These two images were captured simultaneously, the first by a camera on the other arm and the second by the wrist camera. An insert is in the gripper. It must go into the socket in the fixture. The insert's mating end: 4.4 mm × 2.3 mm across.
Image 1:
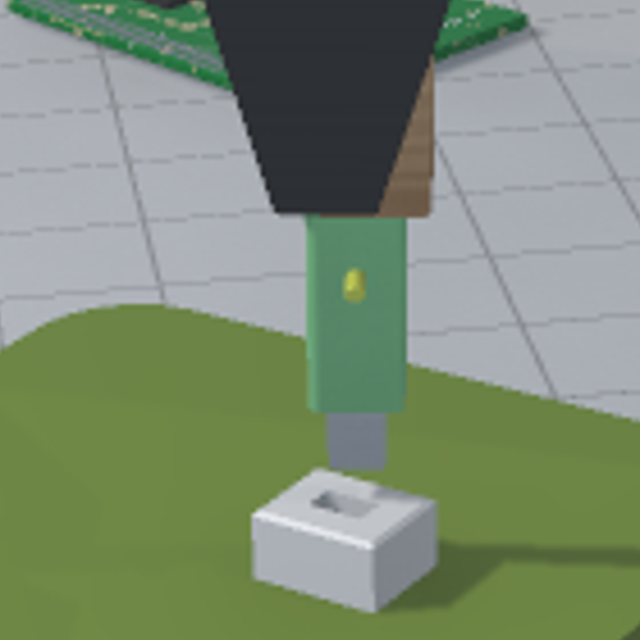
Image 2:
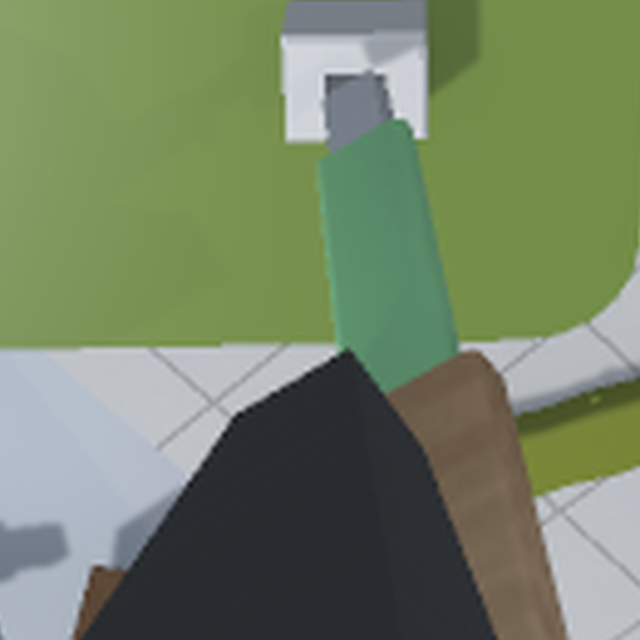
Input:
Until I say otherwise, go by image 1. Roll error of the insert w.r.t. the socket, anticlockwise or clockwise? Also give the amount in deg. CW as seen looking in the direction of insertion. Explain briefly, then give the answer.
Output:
Across its leading end, its midline runs from [332, 460] to [381, 461]
Matched to the socket, that would run from [336, 452] to [378, 469]
So it's rolled about 31° anticlockwise
Final answer: 31° anticlockwise
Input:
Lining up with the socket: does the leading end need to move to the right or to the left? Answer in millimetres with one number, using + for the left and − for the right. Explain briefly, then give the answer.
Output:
Leading end at [357, 461], socket at [343, 504]
Gap along the axis ≈ 3.0 mm
Pushed straight in, it lands at [357, 495]
Its miss has a component of 14.0 px to the right
Scale that way ≈ 12.85 px/mm
Offset = 14.0 / 12.85 = 1.1 mm
Final answer: +1.1
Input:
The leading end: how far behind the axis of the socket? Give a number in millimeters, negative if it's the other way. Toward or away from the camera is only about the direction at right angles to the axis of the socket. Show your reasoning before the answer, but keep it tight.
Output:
Image 1: leading end at [357, 461], socket at [343, 504]
Image 2: leading end at [354, 90], socket at [355, 90]
Let g be the gap along the axis, d the offset away from image 1's camera, and s the offset to the right in image 1
s ≈ 1.1 mm
In image 1 it looks 3.4 mm out along the axis: 0.89 g + 0.46 d = 3.4
In image 2 it looks 0.0 mm out along the axis: 0.52 g - 0.67 d - 0.54 s = 0.0
Solving: g = 3.1 mm, d = 1.5 mm
Final answer: +1.5
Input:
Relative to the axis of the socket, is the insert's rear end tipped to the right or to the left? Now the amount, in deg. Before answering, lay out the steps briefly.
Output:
Leading end at [357, 461]
20 mm back along its center line: [356, 257]
If it were straight, that would be at [352, 222]
The difference has a component of 2.9 px to the right
At about 13.57 px/mm, that's 2.9 / 13.57 = 0.2 mm
Its rear end leans asin(0.2 / 20) = 1° that way, so its leading end points to the left
Final answer: 1° right
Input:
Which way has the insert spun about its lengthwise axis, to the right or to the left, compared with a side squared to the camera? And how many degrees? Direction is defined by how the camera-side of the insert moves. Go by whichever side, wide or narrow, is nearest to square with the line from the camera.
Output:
Unclear from this view: probably between 8° left and 30° right. I'd look again from closer, or from another side.
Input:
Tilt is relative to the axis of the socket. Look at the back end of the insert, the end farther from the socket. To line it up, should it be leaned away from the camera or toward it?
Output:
Away
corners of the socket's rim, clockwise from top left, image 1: [308, 504], [327, 490], [379, 504], [360, 519]
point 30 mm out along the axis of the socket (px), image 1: [336, 141]
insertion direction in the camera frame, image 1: [0.05, 0.84, 0.54]
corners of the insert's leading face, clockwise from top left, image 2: [325, 94], [369, 69], [383, 85], [340, 111]
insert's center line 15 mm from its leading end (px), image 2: [382, 257]
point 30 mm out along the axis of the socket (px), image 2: [333, 397]
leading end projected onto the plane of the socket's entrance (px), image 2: [356, 68]
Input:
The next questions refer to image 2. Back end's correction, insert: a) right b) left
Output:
b
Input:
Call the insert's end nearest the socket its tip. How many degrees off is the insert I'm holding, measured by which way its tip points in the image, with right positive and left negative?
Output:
-10°
